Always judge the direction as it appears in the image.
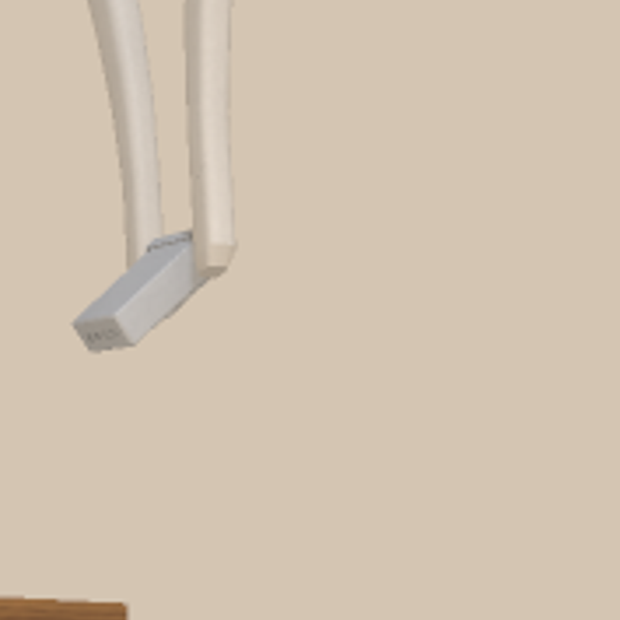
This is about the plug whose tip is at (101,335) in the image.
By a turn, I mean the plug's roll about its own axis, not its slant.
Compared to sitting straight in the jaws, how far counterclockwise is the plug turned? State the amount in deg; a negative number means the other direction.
-13
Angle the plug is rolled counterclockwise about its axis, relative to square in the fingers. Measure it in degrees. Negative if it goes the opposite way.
-13
